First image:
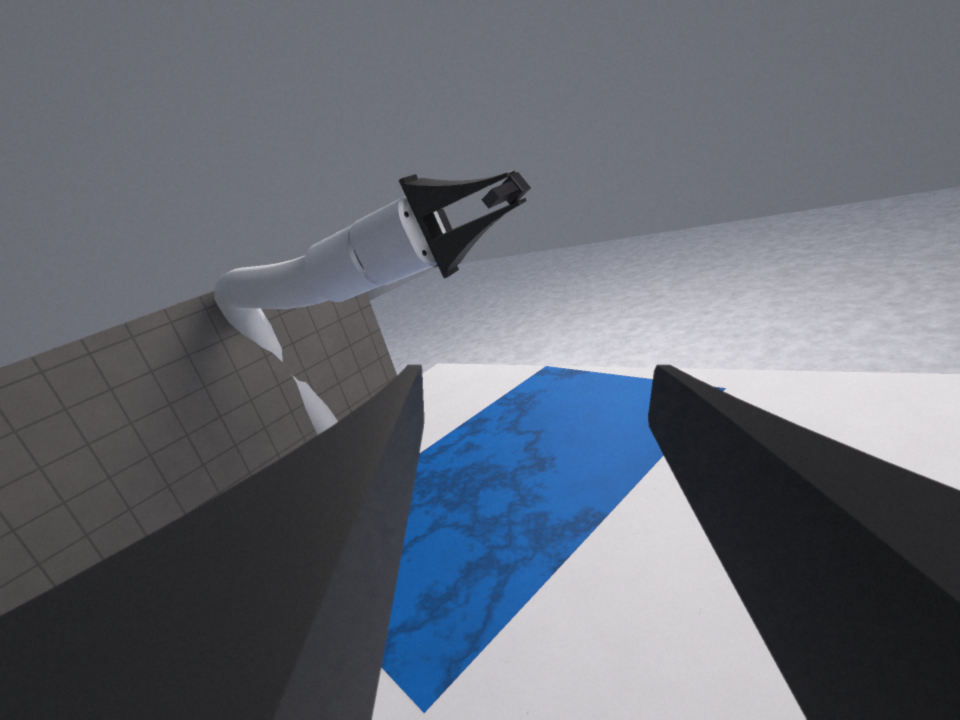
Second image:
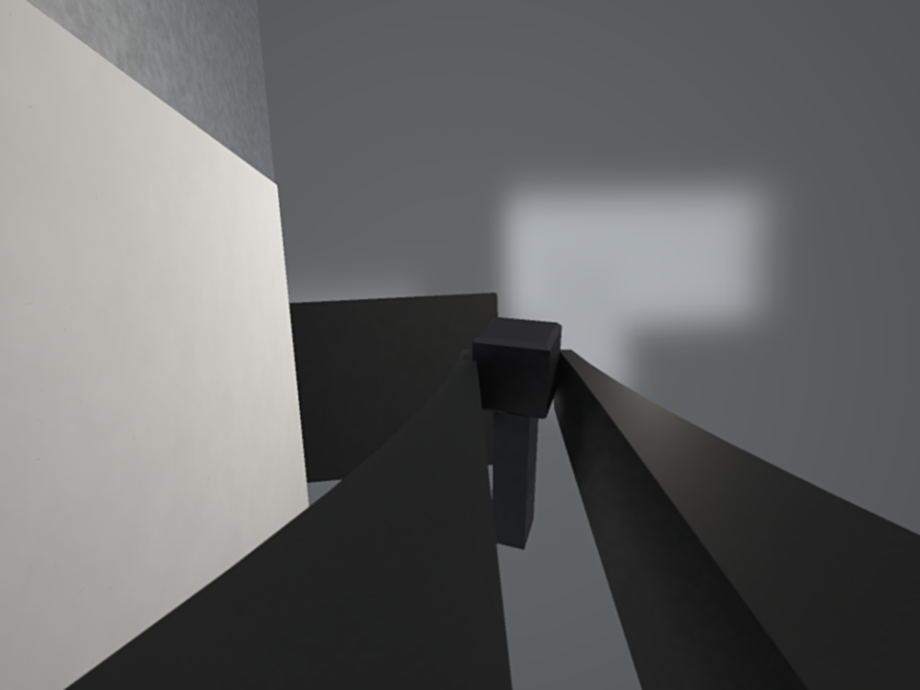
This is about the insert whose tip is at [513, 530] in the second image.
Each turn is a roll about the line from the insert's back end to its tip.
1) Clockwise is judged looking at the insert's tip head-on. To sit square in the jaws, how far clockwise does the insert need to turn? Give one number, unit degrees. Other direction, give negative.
19

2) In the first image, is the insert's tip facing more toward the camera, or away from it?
toward
